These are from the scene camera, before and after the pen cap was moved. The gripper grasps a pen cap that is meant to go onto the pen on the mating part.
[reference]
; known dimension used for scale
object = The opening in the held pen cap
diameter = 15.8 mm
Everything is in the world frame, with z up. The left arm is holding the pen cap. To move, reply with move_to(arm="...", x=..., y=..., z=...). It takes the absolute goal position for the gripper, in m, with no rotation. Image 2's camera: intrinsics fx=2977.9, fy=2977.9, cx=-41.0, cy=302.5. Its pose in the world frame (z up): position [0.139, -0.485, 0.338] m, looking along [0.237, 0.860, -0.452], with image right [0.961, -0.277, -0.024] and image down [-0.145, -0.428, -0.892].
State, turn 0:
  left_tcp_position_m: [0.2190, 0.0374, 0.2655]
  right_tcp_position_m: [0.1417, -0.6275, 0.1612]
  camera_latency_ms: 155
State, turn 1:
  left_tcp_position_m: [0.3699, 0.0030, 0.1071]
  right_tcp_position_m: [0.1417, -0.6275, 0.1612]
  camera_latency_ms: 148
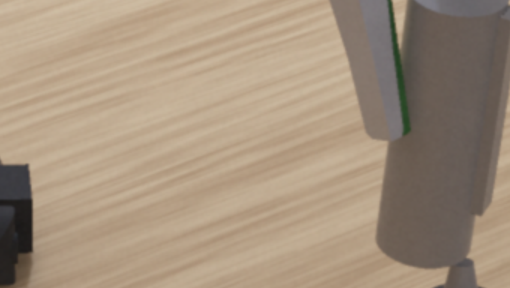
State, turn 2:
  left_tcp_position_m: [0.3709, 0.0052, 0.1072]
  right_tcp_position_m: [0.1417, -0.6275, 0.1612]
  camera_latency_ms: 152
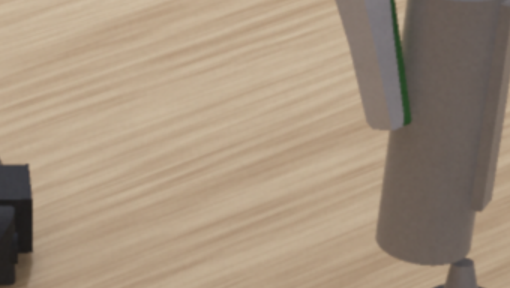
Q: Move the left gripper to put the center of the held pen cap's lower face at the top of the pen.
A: move_to(arm="left", x=0.3771, y=-0.0005, z=0.1045)

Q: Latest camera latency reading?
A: 152 ms

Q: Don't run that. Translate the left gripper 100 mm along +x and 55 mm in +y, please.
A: move_to(arm="left", x=0.4709, y=0.0602, z=0.1072)
